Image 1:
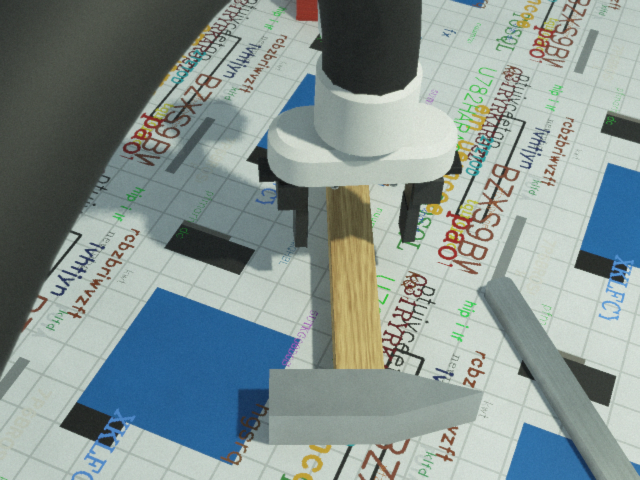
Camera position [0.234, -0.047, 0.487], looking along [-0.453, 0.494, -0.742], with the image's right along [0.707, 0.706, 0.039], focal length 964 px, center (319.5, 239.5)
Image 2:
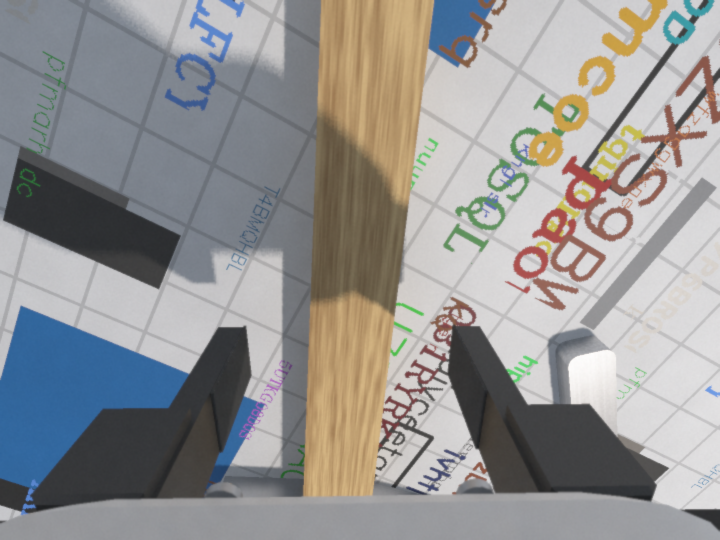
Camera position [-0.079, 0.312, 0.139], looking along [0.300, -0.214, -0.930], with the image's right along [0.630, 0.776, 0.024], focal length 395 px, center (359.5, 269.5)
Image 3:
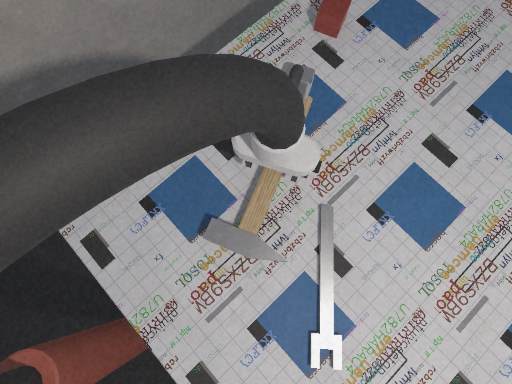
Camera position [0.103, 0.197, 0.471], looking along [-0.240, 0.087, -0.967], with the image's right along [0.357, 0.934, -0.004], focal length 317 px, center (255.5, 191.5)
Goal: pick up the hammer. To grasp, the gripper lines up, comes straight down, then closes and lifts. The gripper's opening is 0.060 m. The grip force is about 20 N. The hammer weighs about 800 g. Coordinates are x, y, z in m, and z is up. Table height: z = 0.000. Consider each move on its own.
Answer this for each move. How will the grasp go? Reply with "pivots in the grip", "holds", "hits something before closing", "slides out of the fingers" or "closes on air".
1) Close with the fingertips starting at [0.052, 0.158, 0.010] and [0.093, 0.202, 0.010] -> hits something before closing
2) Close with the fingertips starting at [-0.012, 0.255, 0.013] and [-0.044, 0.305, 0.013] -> hits something before closing
